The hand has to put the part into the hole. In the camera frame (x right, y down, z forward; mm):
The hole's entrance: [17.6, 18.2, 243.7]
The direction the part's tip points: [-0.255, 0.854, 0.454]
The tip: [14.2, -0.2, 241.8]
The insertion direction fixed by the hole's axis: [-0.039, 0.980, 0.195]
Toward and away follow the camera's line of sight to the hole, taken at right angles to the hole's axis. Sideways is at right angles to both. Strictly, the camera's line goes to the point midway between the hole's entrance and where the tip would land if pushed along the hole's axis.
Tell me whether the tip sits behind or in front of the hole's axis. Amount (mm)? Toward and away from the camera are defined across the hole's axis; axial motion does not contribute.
Behind, 1.5 mm

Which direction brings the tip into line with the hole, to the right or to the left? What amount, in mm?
Right, 4.2 mm

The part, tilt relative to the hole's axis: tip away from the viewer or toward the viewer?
Away

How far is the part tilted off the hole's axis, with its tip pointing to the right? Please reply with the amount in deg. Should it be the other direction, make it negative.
-14
